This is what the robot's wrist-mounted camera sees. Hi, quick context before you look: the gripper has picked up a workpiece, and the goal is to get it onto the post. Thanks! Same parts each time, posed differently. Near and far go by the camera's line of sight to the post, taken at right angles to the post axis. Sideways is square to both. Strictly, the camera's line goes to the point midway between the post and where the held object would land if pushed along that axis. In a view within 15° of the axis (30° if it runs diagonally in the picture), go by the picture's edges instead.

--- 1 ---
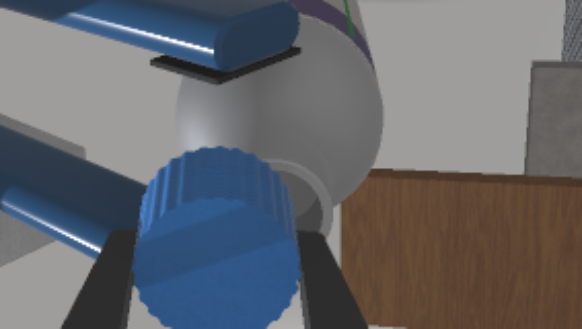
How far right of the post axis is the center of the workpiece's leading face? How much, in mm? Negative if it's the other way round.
-8.1

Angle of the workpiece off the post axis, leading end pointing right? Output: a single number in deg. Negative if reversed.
-5

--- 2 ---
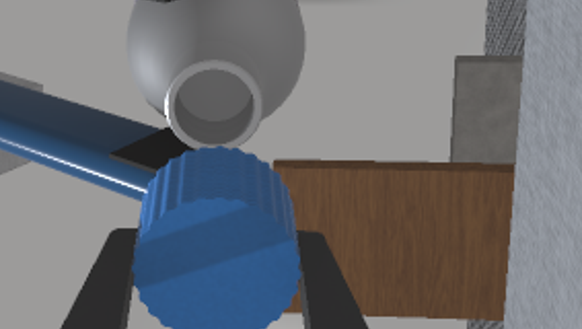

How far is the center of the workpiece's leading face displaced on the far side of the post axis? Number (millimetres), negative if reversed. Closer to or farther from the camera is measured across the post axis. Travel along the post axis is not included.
4.9

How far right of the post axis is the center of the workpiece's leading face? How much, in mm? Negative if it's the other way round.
0.8

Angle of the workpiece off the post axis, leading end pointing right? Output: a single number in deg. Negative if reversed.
0

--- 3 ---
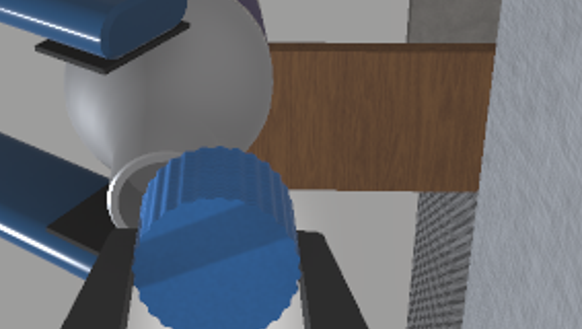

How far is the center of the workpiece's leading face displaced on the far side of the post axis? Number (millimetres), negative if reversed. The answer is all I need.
0.5

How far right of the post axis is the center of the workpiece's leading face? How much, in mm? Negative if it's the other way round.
7.3

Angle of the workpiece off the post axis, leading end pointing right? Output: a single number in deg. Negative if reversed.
3

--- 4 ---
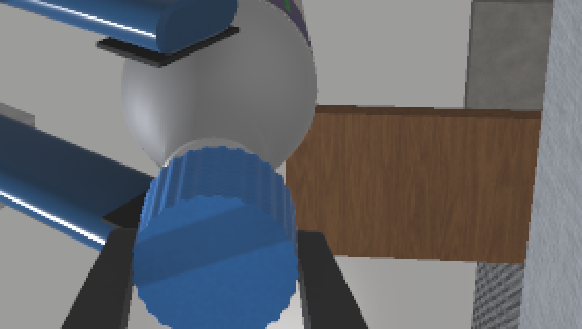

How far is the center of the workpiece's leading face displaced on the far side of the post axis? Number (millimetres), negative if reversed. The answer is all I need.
-2.2

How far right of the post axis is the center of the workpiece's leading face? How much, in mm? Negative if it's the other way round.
1.1

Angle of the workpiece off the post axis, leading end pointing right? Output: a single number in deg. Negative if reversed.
1

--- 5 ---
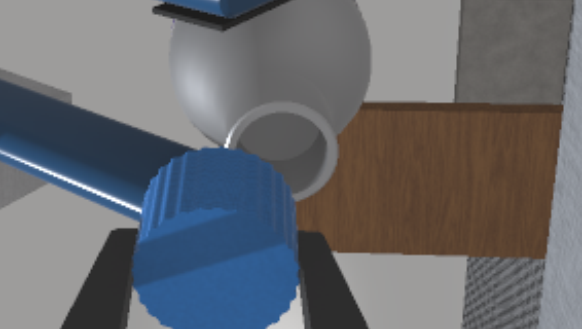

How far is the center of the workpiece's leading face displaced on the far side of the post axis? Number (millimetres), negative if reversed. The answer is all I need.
4.1

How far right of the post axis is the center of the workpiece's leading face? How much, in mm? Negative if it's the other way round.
-9.6

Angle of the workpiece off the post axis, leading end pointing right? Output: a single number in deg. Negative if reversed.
2

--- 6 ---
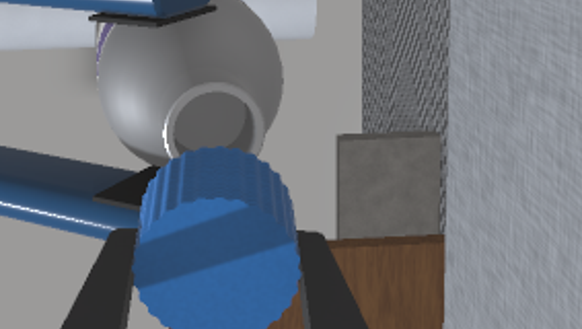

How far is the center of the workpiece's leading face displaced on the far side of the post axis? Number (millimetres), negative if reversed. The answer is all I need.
4.1

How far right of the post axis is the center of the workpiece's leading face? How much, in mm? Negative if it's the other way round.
-4.5

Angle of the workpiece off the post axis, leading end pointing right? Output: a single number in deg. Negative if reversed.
11

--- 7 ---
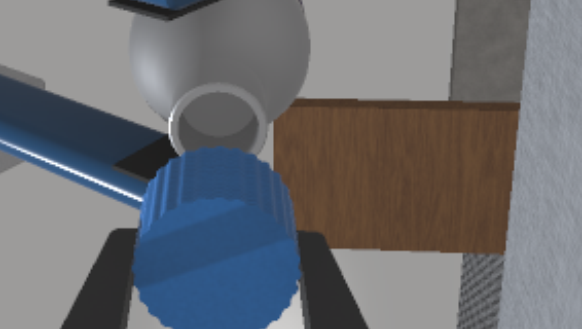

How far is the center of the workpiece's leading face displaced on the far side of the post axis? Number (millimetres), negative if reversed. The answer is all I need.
0.0

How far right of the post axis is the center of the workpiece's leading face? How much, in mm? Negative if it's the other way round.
0.0

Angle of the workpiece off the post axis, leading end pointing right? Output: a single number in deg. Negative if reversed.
0
